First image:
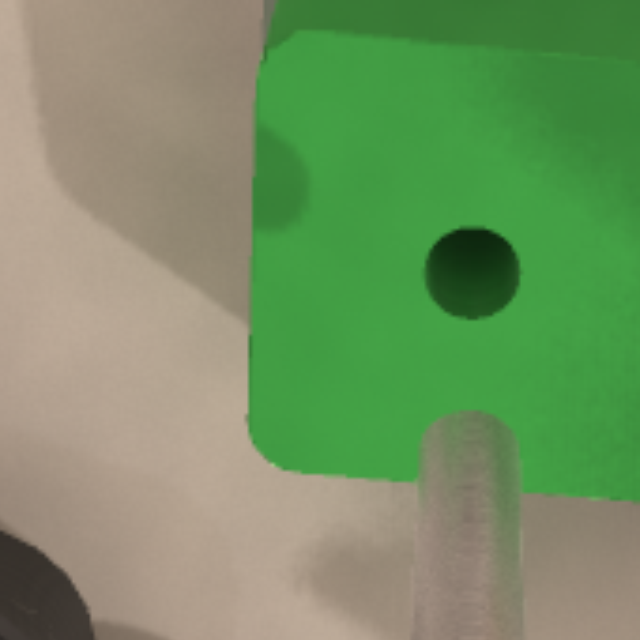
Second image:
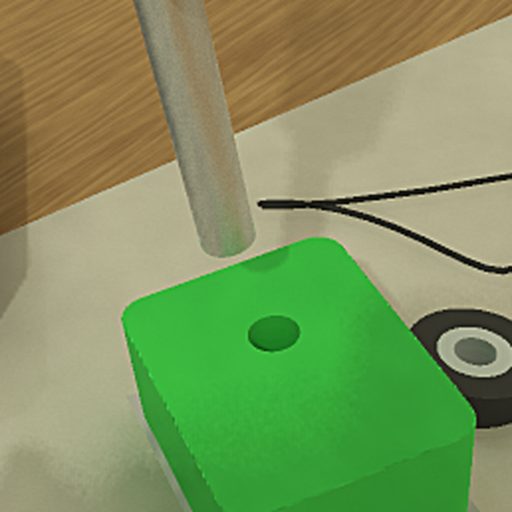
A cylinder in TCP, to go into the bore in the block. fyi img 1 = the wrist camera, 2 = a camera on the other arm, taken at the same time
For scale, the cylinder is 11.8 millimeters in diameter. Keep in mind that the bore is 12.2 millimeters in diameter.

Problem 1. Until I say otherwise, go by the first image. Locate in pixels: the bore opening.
[472, 273]

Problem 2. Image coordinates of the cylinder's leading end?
[469, 454]

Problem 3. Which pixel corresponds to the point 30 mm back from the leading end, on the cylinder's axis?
[467, 618]

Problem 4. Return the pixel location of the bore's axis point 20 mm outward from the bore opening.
[472, 343]

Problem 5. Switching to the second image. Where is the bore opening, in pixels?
[273, 333]

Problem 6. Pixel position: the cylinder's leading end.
[227, 238]

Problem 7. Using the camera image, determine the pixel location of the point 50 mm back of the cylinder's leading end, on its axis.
[174, 23]

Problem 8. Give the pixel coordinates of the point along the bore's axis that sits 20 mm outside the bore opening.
[267, 266]

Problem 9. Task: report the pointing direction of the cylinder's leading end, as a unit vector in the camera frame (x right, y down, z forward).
[0.23, 0.60, 0.76]

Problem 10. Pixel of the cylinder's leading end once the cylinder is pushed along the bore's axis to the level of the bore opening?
[241, 346]

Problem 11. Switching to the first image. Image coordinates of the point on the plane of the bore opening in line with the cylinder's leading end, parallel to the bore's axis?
[468, 335]

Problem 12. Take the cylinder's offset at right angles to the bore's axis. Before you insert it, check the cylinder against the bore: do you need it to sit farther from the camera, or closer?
Closer

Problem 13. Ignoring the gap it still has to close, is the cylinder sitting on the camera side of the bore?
No

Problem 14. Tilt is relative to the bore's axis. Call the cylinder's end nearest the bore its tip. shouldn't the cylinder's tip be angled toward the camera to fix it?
no

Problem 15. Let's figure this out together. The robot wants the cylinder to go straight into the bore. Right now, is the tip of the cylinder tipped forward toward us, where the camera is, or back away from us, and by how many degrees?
Forward toward us, 6 degrees.
